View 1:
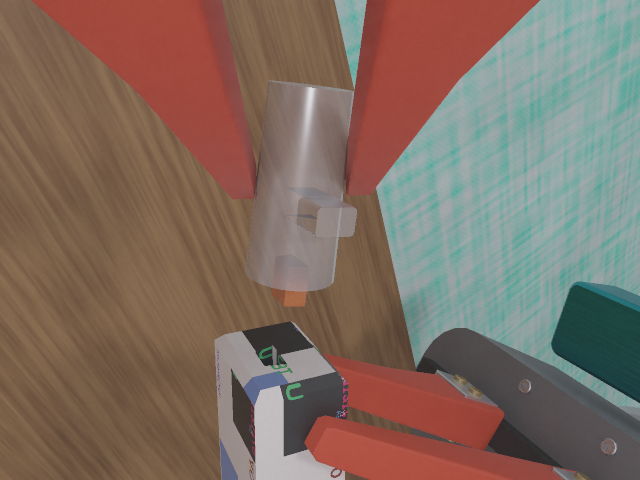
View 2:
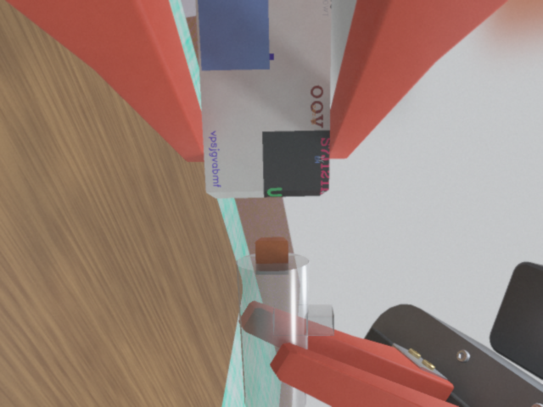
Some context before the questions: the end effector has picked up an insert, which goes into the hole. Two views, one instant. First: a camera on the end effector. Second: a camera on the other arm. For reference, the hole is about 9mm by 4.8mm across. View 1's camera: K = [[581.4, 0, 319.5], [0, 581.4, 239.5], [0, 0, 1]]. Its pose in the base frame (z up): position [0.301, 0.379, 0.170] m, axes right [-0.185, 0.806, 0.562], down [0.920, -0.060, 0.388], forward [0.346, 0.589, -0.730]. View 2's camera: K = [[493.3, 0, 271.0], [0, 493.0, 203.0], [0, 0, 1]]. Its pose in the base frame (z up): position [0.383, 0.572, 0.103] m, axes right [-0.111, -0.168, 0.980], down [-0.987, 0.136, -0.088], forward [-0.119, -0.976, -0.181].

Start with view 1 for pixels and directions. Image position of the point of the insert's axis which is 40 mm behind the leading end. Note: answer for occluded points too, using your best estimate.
(308, 114)
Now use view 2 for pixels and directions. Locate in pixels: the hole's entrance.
(271, 187)
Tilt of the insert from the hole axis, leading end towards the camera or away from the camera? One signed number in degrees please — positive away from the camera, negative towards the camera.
6.7
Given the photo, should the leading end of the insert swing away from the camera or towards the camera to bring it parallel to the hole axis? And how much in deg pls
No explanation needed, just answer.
towards, 6.7°
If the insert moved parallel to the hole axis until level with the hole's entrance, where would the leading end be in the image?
(271, 190)
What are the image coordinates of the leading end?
(272, 238)
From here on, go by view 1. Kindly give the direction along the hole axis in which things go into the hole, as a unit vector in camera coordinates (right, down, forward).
[-0.02, 0.94, 0.33]
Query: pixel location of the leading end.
(286, 299)
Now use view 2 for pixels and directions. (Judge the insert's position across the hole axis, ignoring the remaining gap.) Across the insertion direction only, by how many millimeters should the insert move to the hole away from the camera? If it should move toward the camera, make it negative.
+4.3 mm
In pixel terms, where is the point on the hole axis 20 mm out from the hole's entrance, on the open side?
(273, 258)
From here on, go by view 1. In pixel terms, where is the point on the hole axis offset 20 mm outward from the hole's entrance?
(268, 273)
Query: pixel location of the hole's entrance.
(269, 356)
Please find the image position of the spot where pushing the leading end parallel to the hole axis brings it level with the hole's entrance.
(286, 351)
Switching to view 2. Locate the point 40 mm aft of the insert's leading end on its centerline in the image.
(275, 381)
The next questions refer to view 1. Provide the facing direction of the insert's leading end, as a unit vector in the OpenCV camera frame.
[-0.12, 0.95, 0.28]
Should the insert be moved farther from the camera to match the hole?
No
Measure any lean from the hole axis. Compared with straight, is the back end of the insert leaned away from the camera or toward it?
Away from the camera
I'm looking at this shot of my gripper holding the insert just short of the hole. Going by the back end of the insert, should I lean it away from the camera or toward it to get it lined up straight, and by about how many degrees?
Toward the camera, 2.4°
